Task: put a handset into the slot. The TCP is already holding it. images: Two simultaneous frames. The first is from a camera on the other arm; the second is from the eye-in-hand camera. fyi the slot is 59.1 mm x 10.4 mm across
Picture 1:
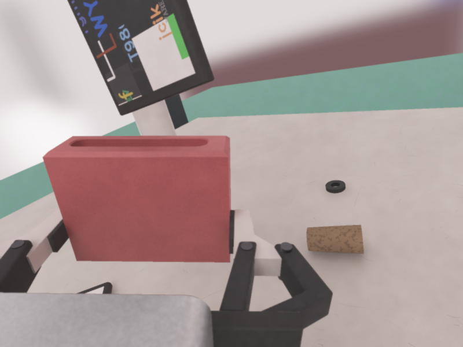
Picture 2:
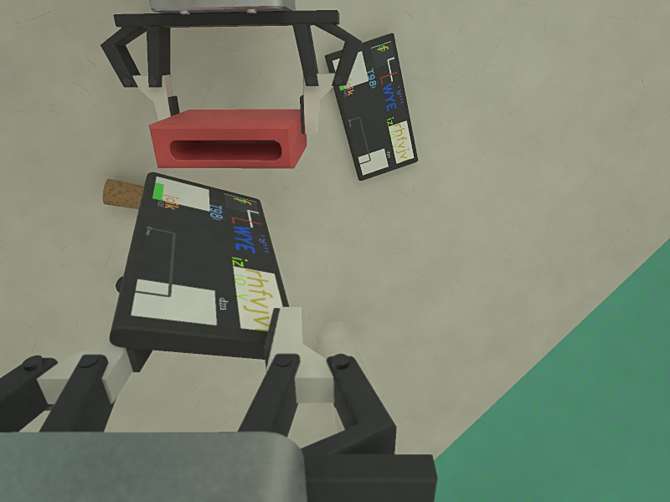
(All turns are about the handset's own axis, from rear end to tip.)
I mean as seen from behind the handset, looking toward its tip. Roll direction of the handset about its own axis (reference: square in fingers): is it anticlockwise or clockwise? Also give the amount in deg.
clockwise, 25.0 degrees
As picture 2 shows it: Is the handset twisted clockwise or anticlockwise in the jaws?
clockwise
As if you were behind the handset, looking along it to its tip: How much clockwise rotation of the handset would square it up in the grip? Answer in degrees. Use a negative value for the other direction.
-25.0
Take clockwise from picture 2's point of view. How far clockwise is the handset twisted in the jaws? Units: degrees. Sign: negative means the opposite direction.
25.0
